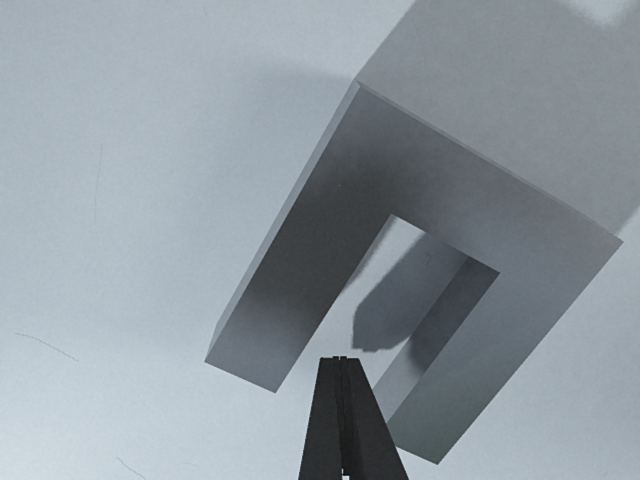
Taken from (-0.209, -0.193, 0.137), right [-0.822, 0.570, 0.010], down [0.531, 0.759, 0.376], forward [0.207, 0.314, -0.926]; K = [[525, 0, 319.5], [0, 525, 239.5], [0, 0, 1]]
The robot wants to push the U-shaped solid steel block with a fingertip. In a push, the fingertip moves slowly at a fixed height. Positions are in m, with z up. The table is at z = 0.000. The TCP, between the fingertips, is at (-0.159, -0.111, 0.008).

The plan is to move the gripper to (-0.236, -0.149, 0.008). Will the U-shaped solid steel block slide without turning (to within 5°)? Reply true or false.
true
